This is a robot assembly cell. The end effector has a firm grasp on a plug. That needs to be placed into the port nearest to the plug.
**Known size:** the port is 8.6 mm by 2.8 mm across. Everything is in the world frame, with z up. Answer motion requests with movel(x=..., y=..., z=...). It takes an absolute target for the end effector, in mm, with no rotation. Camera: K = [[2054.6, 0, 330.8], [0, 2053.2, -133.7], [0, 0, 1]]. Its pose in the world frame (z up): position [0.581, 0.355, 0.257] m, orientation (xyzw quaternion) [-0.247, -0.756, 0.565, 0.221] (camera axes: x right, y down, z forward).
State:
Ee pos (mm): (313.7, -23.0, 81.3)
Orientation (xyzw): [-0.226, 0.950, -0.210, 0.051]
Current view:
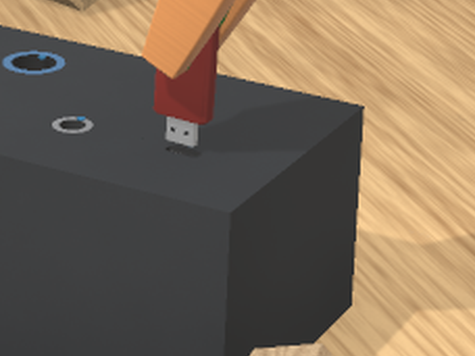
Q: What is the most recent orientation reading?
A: [-0.226, 0.950, -0.210, 0.051]

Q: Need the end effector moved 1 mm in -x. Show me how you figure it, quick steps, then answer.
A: Now at (313.7, -23.0, 81.3)
Move by (-1.0, 0.0, 0.0)
x: 313.7 - 1.0 = 312.7
y: -23.0 + 0.0 = -23.0
z: 81.3 + 0.0 = 81.3
Final answer: movel(x=312.7, y=-23.0, z=81.3)
